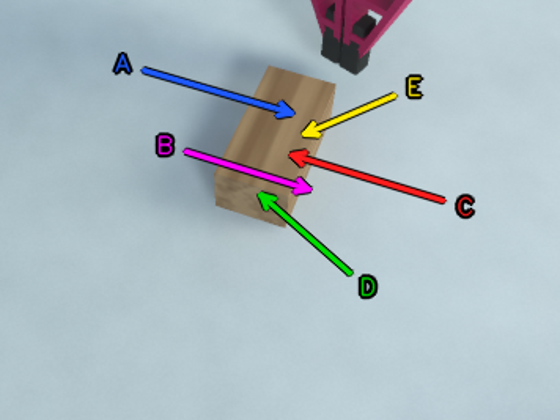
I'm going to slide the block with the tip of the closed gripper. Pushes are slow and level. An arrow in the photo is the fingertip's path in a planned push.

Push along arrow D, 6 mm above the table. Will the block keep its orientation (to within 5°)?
No.
